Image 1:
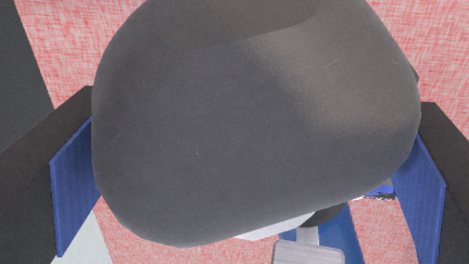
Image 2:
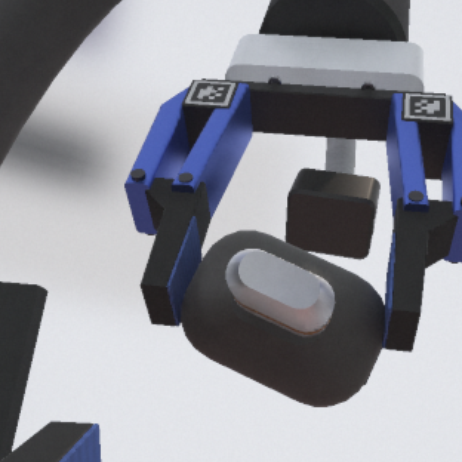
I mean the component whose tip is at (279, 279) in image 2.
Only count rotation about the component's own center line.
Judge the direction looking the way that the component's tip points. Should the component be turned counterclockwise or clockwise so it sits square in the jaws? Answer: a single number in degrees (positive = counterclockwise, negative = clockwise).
-19
